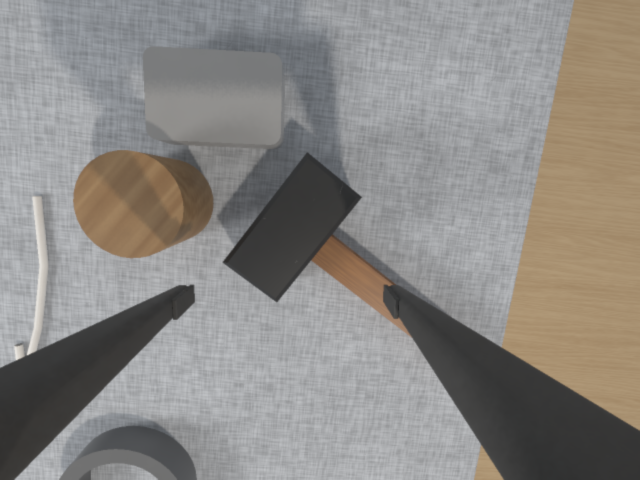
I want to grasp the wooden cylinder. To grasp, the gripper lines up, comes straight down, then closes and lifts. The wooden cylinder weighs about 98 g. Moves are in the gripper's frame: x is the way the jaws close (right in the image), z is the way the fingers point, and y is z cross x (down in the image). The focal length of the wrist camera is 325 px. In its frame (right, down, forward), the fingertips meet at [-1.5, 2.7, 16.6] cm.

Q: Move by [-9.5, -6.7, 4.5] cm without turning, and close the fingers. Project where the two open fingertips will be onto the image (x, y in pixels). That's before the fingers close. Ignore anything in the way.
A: [55, 161] and [216, 163]

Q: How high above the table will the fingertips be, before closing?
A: 3.8 cm

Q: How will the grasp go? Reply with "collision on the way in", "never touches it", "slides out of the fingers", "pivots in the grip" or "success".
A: slides out of the fingers
